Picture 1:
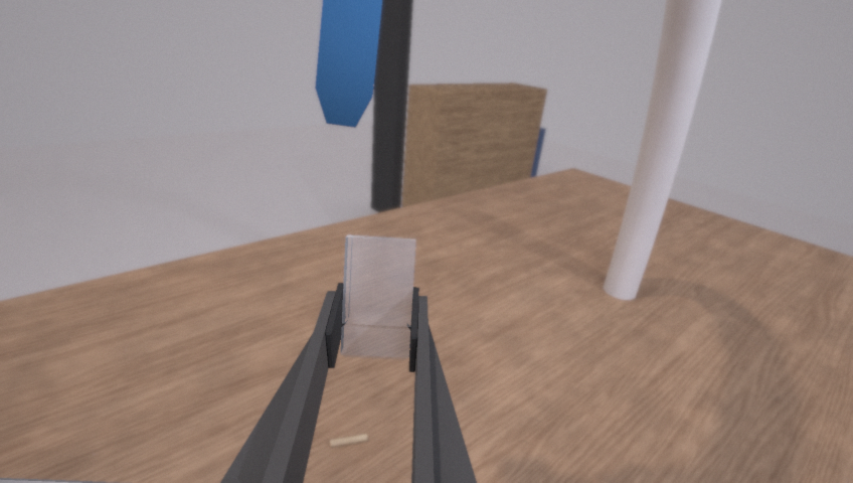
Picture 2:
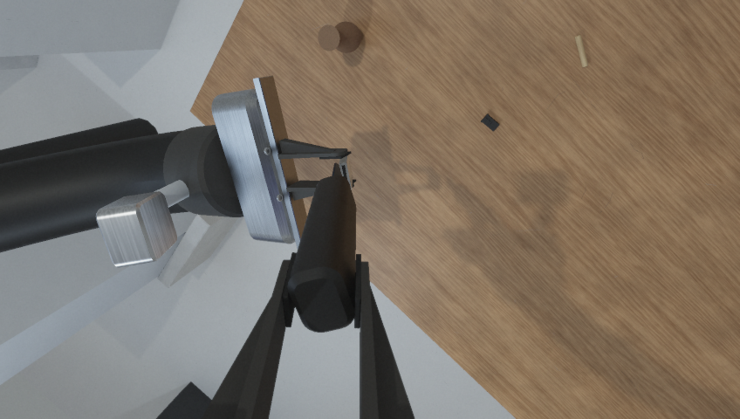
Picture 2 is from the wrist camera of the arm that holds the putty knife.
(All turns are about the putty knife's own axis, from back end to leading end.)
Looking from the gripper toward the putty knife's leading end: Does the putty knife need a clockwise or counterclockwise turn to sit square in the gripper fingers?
clockwise

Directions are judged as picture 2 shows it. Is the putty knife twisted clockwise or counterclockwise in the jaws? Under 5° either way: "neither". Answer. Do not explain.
counterclockwise

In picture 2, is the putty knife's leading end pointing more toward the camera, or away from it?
away

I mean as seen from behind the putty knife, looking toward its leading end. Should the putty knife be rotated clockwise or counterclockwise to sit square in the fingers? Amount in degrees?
clockwise, 18°

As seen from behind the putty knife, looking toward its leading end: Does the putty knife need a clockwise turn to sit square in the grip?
yes
